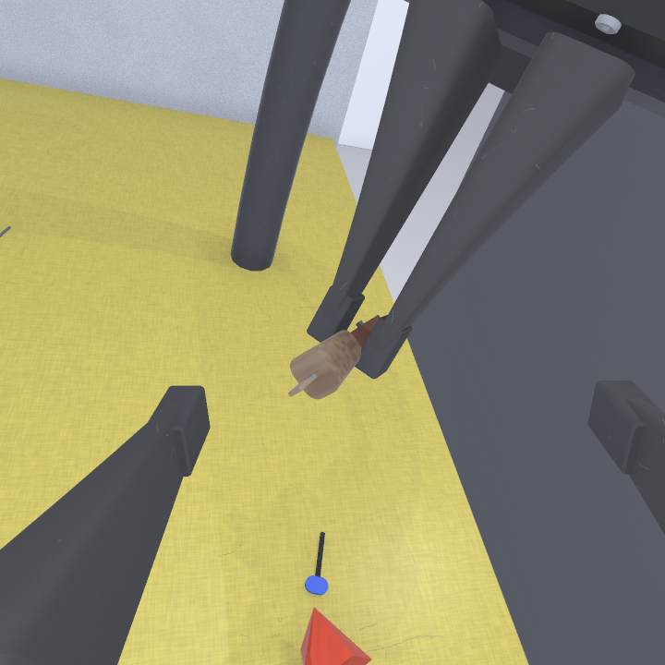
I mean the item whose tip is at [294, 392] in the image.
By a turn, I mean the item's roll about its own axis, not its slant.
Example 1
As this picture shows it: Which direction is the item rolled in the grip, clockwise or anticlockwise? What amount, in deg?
27° clockwise

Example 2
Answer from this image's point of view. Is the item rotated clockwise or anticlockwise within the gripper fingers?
Clockwise

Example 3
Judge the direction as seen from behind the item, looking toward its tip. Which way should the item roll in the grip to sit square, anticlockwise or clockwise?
Clockwise

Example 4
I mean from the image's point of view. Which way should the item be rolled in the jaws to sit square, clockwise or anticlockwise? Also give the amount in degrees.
27° anticlockwise
